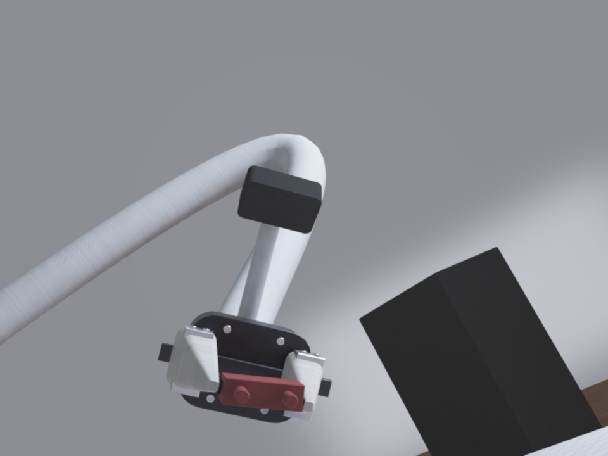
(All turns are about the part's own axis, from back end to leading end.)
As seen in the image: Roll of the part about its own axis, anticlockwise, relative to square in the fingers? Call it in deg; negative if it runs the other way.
+6

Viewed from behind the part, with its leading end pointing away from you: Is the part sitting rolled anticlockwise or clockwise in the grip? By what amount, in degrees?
6 deg clockwise

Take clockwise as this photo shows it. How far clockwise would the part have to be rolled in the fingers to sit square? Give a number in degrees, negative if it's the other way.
+6

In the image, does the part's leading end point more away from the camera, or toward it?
toward

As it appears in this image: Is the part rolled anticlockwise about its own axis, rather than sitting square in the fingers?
yes
